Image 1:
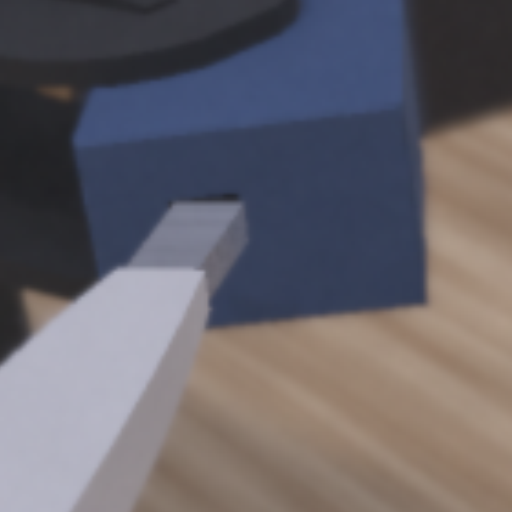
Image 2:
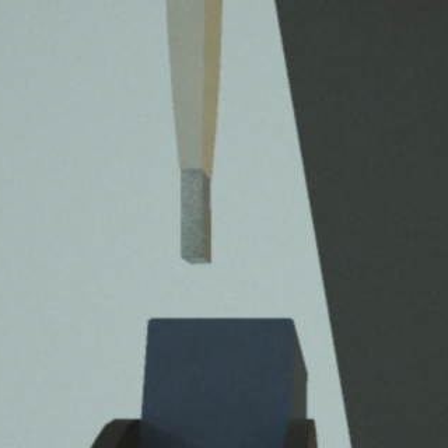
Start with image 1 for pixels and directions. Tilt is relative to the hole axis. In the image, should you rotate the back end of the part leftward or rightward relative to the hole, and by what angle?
Rightward, 12°
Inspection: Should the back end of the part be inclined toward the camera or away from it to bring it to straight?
The back end should be inclined 3° toward the camera.
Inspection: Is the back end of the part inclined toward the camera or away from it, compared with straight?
The back end is inclined 3° away from the camera.
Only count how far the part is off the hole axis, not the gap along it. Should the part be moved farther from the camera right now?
Yes
